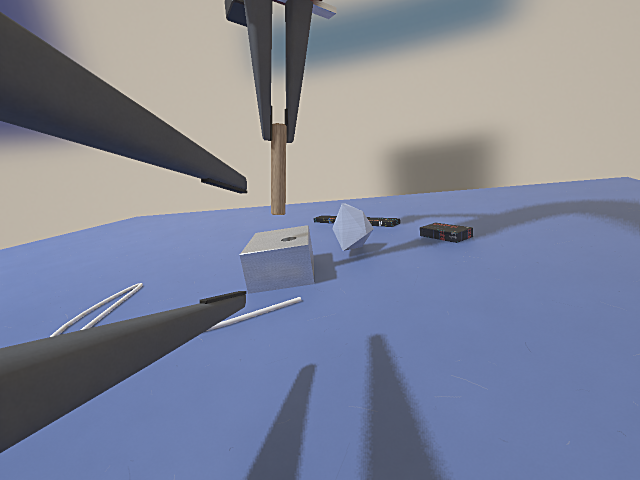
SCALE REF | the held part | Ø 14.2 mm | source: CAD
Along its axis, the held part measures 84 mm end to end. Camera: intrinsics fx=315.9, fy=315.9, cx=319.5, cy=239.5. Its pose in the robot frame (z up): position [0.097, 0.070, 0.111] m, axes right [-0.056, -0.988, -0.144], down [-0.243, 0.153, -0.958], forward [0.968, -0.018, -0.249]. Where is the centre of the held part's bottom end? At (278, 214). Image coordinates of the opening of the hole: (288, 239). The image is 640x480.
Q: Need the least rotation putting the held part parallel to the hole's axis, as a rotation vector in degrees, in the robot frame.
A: [-10, -5, 0]

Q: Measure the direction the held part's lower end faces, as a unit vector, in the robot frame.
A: [-0.08, 0.17, -0.98]

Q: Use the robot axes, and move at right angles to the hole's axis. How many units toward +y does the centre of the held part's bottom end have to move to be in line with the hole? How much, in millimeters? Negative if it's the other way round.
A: -6

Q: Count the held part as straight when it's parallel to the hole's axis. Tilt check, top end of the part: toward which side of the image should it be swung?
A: Left

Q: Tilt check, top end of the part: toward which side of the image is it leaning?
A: Right

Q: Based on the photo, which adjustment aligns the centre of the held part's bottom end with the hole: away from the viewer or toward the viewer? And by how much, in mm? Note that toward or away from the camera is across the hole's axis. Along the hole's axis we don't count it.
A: Hard to tell from this view: probably between 13 mm toward and 5 mm away. I'd look again from closer, or from another side.

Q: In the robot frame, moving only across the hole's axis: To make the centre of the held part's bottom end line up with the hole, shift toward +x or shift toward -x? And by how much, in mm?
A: Hard to tell from this view: somewhere between 15 mm -x and 3 mm +x. I'd look again from closer, or from another side.
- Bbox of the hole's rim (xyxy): [281, 236, 296, 241]
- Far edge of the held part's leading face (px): (278, 214)
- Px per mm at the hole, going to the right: 1.0
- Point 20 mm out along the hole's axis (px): (285, 219)
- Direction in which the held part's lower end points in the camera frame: [-0.03, 0.99, 0.16]
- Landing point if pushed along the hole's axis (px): (282, 239)
